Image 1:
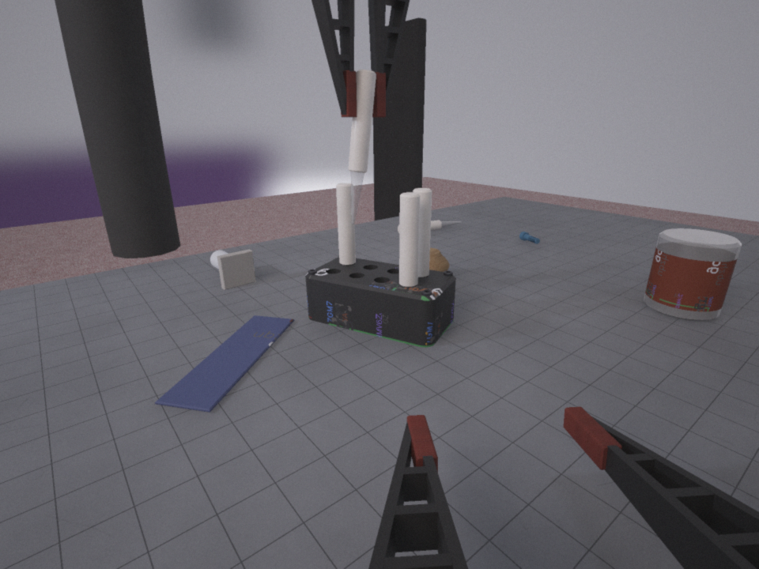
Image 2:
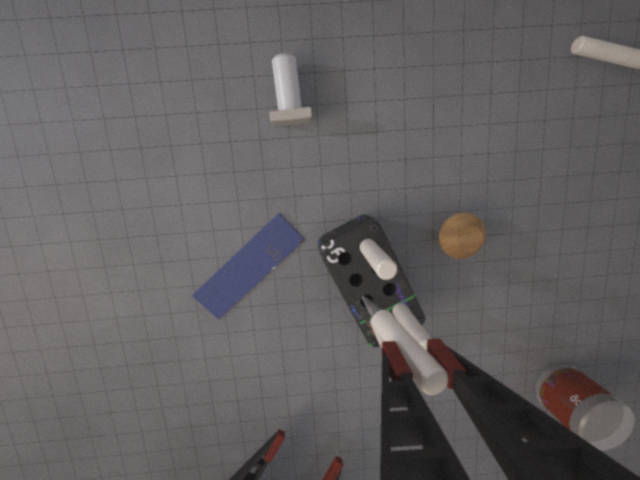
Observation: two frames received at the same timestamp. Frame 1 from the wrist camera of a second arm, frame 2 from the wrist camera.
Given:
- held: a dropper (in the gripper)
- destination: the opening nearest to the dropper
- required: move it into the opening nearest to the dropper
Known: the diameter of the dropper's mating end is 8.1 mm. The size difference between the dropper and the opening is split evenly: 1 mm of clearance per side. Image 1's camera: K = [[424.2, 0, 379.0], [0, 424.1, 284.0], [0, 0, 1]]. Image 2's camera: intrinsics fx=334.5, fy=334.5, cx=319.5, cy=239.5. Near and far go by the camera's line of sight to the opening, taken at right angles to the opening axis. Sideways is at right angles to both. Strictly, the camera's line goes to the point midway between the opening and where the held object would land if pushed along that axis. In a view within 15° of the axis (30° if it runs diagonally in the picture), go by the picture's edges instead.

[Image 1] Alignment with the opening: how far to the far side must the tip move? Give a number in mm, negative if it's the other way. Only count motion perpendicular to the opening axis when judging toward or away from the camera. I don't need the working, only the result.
0
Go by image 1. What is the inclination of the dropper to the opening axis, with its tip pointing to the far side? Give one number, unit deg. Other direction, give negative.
-4
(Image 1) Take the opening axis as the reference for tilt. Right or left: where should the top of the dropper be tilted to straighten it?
left
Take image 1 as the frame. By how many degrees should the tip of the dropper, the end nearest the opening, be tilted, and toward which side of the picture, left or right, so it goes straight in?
7° to the right
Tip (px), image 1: (353, 223)
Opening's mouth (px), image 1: (356, 275)
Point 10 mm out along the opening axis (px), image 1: (356, 260)
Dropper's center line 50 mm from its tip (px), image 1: (360, 138)
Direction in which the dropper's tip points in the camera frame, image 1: [-0.10, 0.95, 0.29]
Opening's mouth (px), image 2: (356, 280)
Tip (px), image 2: (363, 297)
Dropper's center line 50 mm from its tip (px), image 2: (396, 336)
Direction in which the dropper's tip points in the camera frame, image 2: [-0.19, -0.21, 0.96]
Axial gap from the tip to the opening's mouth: 34 mm
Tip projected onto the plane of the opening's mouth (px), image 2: (354, 279)
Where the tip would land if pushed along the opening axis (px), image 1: (354, 275)
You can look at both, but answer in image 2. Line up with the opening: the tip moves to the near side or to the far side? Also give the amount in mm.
Far side, 1 mm
